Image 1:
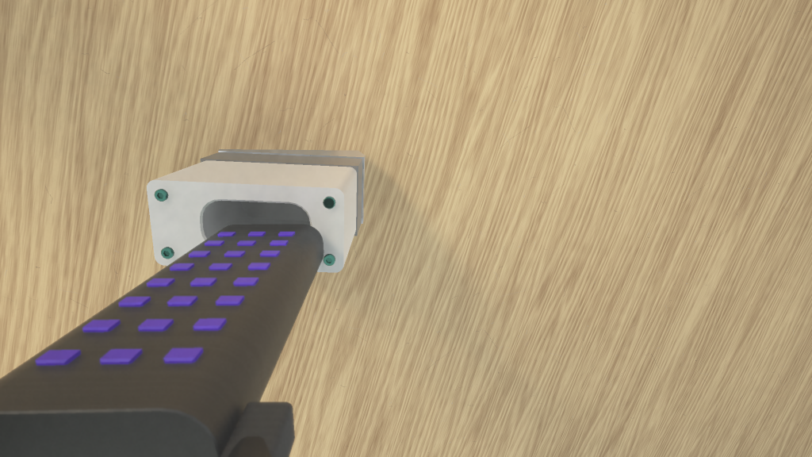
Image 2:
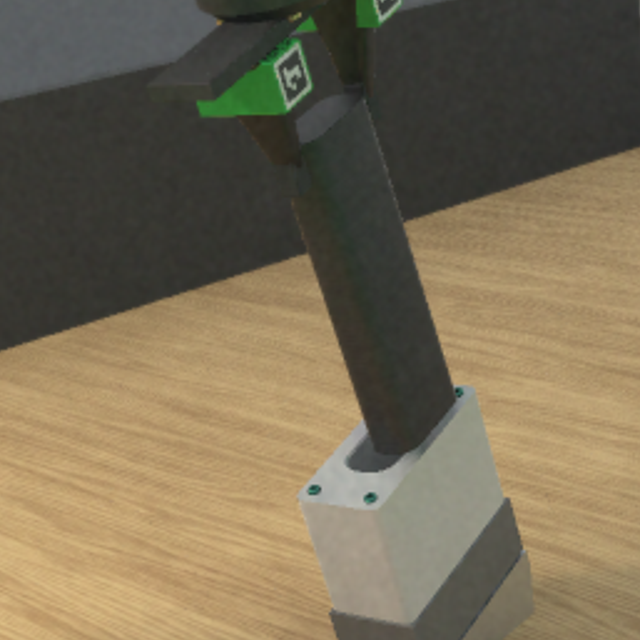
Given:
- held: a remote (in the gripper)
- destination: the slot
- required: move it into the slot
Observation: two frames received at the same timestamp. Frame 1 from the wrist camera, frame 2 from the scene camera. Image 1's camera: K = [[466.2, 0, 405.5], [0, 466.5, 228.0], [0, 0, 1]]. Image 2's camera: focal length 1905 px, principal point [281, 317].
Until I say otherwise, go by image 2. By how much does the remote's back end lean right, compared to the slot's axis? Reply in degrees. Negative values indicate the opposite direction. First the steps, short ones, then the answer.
Tip at [415, 423]
50 mm back along its center line: [375, 297]
If it were straight, that would be at [380, 300]
The difference has a component of 4.0 px left
At about 2.99 px/mm, that's 4.0 / 2.99 = 1.3 mm
Its back end leans asin(1.3 / 50) = 1° that way, so its tip points right
Answer: -1
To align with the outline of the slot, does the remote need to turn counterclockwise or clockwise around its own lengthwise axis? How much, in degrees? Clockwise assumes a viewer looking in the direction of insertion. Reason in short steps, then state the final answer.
Across its tip, its midline runs from [393, 422] to [438, 423]
Matched to the slot, that would run from [393, 422] to [438, 424]
So it's rolled about 2° counterclockwise
Answer: 2° clockwise
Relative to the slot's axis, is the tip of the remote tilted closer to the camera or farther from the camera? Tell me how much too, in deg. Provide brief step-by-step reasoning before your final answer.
If it were straight, the remote would be seen about 58° from end-on
It's seen about 62° from end-on
Its back end leans 62 - 58 = 4° farther from the camera, so its tip points closer to the camera
Answer: 4° closer
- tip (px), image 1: [270, 247]
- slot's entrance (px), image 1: [256, 227]
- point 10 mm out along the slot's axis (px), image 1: [247, 235]
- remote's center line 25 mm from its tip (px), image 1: [252, 268]
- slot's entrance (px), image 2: [391, 436]
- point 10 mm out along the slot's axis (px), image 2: [384, 412]
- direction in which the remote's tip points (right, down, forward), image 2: [0.30, 0.87, 0.40]
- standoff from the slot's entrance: 2.3 mm
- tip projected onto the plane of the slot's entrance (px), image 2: [417, 428]
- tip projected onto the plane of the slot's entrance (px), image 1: [272, 245]
